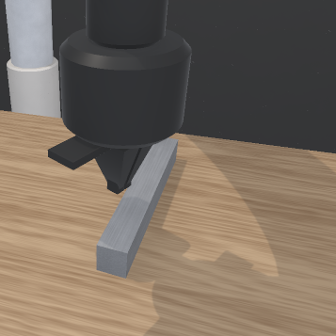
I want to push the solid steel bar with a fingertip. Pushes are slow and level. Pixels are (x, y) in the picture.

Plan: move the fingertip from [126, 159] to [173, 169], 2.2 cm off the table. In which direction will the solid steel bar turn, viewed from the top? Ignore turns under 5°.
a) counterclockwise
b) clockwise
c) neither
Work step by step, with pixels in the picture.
In the picture, it goes mostly right.
The center of mass is at [143, 194]. Projected to the push's height, it's at [144, 188].
The push's line passes above the center of mass.
Pushing right, above the center of mass, turns it clockwise.
Answer: b
